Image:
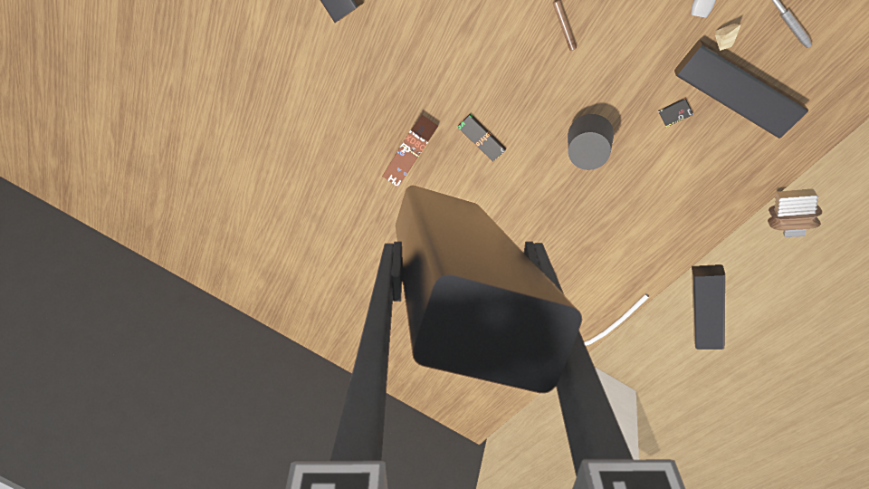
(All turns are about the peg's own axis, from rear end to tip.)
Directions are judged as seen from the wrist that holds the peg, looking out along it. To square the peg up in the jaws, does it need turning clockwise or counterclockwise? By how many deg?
Counterclockwise, 17°
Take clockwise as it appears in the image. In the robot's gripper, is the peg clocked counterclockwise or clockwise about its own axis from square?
Clockwise
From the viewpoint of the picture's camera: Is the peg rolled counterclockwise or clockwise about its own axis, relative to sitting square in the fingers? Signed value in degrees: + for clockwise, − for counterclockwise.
17
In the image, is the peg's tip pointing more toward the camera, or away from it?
Away
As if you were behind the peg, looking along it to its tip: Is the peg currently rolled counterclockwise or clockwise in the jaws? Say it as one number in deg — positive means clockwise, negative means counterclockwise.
17
